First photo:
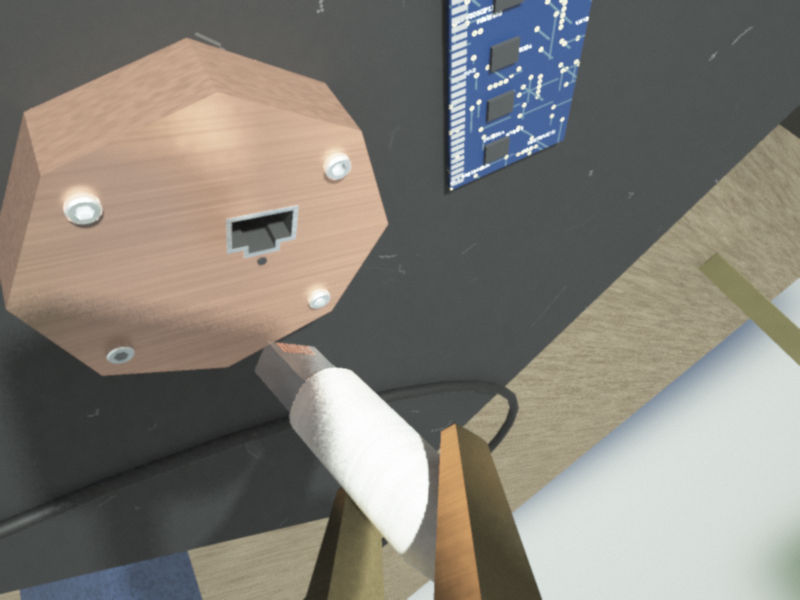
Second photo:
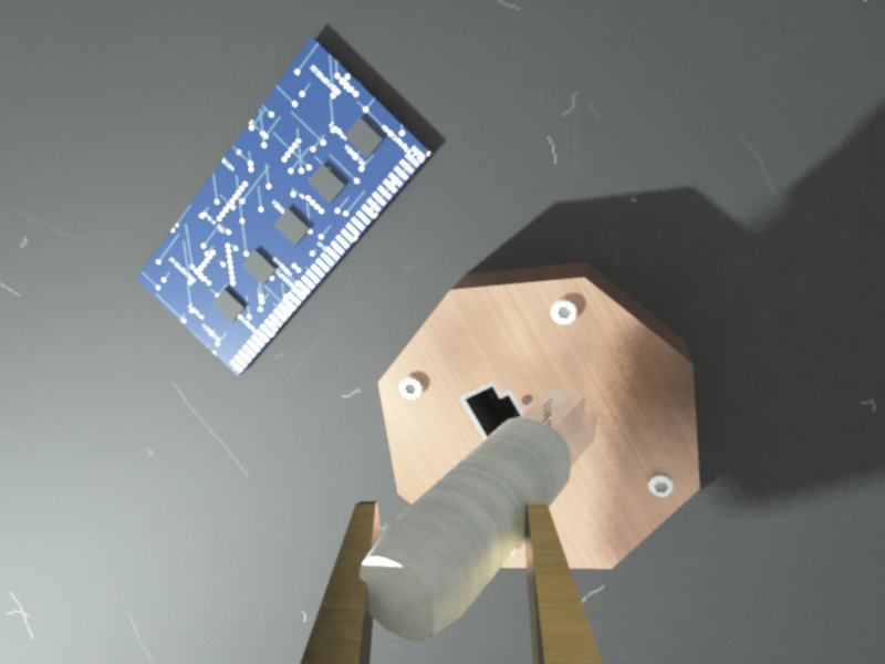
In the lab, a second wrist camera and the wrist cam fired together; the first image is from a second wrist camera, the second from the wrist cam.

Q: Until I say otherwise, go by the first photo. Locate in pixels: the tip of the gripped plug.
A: x=284, y=357
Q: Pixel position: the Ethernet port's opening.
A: x=262, y=229
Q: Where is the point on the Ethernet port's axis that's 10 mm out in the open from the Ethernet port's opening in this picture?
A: x=281, y=265
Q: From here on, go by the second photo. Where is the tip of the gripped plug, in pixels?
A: x=568, y=418
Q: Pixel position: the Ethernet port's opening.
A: x=492, y=415
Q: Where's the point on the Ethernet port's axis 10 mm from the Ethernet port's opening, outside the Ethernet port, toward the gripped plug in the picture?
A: x=484, y=435
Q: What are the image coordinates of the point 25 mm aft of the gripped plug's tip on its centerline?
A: x=506, y=483
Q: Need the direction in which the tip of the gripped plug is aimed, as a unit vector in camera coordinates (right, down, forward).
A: [0.53, -0.29, 0.80]
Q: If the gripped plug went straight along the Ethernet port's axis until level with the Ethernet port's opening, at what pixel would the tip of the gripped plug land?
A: x=572, y=385
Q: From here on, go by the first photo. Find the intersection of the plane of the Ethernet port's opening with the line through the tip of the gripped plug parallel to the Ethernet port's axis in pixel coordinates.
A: x=254, y=295
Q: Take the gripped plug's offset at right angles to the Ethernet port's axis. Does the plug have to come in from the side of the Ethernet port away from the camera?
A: Yes
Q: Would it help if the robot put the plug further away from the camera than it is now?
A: No
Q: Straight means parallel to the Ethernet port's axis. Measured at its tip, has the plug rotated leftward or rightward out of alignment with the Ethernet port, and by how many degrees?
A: Leftward, 12.4°
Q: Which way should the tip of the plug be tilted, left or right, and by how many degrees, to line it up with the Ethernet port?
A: Right, 12.4 degrees
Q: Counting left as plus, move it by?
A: -7.4 mm
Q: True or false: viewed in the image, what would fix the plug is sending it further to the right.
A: True
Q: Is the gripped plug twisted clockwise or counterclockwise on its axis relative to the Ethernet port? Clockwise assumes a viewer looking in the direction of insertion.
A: clockwise
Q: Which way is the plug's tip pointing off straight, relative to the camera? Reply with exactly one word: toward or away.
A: away
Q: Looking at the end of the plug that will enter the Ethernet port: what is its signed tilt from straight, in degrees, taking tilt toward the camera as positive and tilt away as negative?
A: -15.6°
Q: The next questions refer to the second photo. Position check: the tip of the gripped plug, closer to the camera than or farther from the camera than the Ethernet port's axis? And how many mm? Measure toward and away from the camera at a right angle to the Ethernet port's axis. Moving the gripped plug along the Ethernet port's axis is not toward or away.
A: 12.0 mm closer
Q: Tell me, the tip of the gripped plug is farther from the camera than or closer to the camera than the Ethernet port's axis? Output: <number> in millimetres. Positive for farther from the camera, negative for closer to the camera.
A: -12.0
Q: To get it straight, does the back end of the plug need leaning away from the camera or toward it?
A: Toward the camera
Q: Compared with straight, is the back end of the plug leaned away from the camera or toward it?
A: Away from the camera
